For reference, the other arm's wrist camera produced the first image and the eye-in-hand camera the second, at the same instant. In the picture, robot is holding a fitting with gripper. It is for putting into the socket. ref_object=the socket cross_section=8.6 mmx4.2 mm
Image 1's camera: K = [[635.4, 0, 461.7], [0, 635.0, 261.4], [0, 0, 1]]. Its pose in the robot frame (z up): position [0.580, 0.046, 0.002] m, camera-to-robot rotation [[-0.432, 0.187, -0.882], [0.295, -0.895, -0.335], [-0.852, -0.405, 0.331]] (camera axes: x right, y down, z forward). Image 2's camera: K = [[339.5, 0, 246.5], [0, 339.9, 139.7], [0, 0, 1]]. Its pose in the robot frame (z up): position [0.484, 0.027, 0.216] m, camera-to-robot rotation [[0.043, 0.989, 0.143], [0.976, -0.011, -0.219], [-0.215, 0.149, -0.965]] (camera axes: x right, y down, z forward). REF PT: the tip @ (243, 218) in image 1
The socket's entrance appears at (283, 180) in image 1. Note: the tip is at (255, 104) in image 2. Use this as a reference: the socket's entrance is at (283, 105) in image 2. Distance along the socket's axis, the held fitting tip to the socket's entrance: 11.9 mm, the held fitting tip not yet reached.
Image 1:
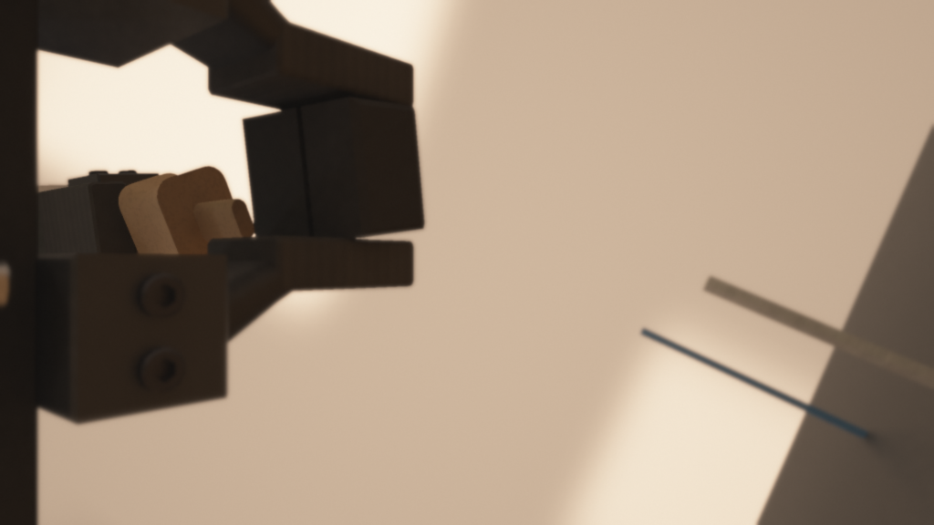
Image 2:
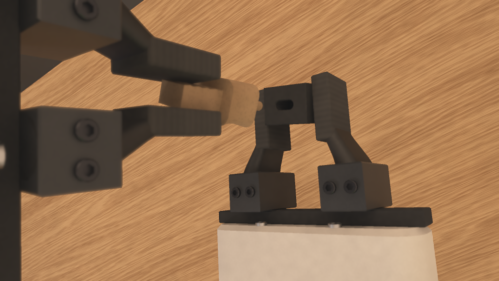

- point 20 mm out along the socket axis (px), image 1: (211, 189)
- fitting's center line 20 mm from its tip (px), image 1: (182, 224)
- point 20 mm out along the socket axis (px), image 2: (255, 103)
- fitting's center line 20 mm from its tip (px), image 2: (220, 100)
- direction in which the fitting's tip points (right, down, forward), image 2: [0.64, 0.00, 0.77]
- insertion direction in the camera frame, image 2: [0.63, -0.05, 0.78]
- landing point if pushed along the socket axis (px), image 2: (271, 105)
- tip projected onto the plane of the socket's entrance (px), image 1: (288, 215)
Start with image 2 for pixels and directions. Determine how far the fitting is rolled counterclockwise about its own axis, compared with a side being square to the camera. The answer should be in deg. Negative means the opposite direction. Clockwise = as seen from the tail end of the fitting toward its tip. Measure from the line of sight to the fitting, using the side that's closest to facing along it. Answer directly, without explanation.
-6
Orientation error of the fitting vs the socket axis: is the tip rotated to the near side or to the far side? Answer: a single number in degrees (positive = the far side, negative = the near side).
-1
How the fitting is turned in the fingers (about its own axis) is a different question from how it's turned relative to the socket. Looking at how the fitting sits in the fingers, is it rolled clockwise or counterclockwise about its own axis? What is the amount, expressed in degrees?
16 degrees clockwise
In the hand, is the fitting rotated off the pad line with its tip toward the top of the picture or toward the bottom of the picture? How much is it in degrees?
0 degrees
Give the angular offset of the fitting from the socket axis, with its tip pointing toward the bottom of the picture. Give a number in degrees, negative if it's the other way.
3
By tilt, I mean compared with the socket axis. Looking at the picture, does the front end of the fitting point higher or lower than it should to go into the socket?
lower
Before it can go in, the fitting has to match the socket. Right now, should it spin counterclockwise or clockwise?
counterclockwise
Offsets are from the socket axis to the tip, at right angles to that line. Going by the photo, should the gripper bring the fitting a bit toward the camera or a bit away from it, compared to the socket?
A bit toward the camera, 6.2 mm.
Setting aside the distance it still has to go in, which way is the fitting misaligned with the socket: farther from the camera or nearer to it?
Farther
